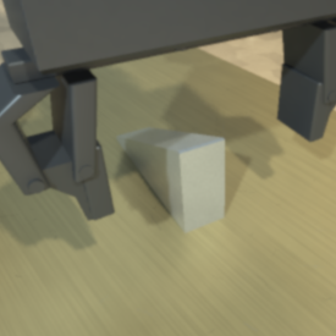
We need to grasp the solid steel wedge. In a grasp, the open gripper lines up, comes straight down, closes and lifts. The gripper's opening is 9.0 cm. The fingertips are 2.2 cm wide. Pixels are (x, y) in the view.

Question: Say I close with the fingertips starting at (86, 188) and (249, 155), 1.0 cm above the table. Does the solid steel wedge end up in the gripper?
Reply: Yes
